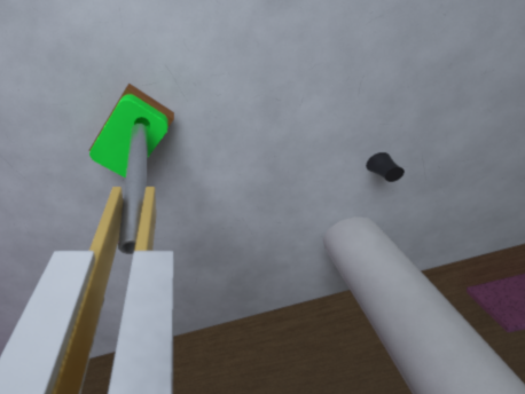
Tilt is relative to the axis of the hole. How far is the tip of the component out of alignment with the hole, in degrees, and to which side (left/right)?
7.4 degrees, left

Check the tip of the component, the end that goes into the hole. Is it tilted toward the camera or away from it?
Toward the camera

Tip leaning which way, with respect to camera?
Toward the camera.

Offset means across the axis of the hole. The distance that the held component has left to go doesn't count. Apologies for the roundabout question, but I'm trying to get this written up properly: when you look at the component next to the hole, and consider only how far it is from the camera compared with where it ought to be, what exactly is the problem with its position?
It's too far from the camera

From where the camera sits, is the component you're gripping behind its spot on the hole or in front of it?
Behind

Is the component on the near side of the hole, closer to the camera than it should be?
No
